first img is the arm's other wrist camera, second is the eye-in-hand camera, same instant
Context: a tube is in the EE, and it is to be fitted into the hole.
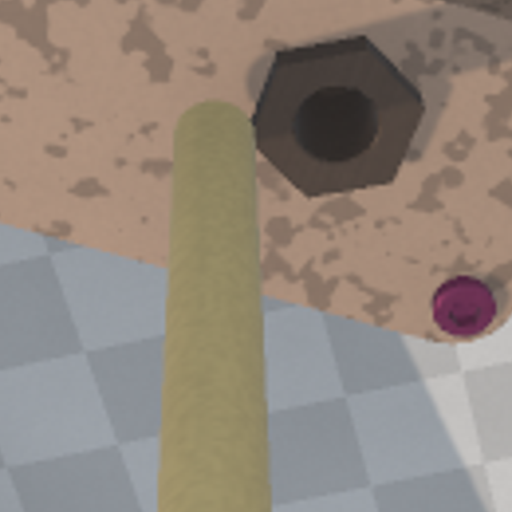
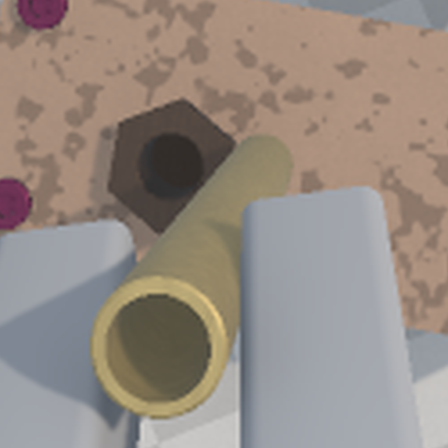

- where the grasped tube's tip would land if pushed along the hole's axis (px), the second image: (263, 162)
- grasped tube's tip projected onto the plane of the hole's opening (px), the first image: (214, 116)
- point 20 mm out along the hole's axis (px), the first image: (353, 242)

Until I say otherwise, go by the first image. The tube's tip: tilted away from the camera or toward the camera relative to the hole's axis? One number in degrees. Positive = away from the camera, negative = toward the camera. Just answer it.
0
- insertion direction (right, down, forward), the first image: [0.00, -0.41, 0.91]

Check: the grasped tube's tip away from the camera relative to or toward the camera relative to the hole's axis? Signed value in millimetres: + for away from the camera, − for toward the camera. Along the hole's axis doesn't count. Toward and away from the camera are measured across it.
-2

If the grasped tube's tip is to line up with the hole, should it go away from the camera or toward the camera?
away
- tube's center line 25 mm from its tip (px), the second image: (248, 188)
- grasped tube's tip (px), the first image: (214, 136)
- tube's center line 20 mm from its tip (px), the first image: (214, 258)
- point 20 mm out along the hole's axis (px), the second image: (149, 184)
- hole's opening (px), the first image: (336, 125)
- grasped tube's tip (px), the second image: (262, 165)
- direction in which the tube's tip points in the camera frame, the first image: [0.00, -0.41, 0.91]
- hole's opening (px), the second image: (170, 166)
